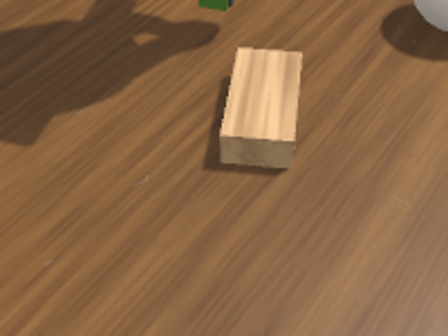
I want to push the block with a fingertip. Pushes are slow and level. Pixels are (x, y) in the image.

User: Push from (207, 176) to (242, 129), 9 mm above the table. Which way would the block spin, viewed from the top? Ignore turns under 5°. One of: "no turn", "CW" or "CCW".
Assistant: no turn
